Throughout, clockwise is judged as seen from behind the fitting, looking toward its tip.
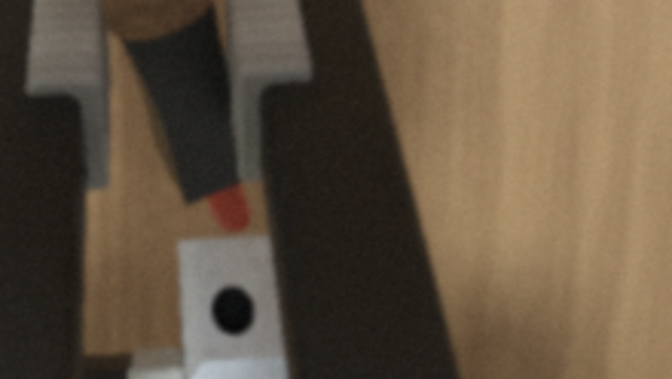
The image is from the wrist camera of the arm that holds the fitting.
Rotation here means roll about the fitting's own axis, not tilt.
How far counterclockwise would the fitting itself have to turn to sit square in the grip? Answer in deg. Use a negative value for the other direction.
-15.1
